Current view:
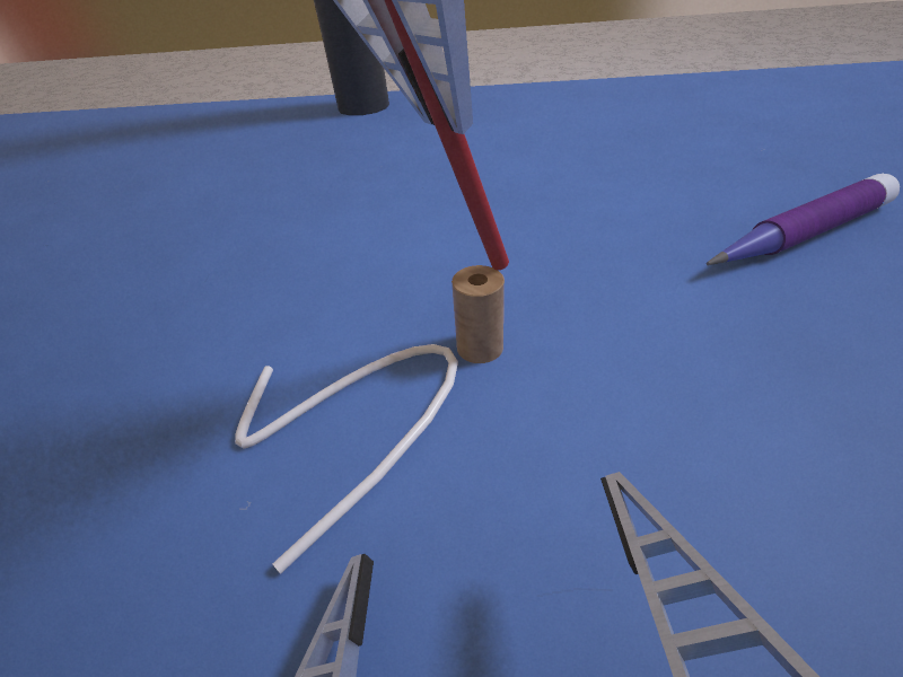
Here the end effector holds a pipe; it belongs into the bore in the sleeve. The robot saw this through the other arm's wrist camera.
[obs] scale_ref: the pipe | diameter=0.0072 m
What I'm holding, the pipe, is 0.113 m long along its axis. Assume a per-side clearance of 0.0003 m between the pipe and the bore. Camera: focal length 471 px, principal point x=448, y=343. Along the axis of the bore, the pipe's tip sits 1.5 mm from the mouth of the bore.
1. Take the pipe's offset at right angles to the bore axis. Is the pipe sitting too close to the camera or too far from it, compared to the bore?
Too far

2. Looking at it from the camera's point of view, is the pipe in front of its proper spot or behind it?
behind

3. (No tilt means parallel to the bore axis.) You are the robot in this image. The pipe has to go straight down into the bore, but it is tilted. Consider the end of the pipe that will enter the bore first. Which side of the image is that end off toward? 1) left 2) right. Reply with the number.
2

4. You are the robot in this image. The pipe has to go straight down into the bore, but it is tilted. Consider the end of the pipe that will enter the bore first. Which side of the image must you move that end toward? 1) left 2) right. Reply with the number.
1

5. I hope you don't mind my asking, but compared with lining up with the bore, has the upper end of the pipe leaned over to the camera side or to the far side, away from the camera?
Camera side
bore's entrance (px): x=477, y=279
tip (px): x=500, y=263
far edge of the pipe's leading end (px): x=499, y=256
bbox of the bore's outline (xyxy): [467, 273, 487, 285]
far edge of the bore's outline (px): x=477, y=273
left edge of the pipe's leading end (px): x=491, y=264
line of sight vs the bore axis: 55 deg
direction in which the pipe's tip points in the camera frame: [0.33, 0.49, 0.81]
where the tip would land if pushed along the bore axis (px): x=500, y=266
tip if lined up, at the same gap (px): x=477, y=276
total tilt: 22 deg
